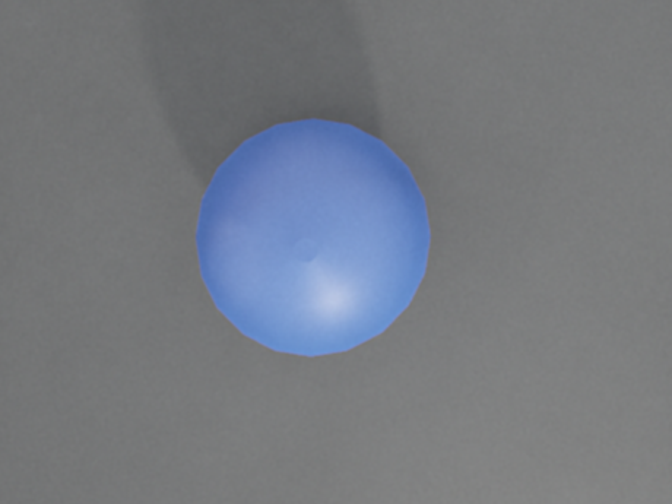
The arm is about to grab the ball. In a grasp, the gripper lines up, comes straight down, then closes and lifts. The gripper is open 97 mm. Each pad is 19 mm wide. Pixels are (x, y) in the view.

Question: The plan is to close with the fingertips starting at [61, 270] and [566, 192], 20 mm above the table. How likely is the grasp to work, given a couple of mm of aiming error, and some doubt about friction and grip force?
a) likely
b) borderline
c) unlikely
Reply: a
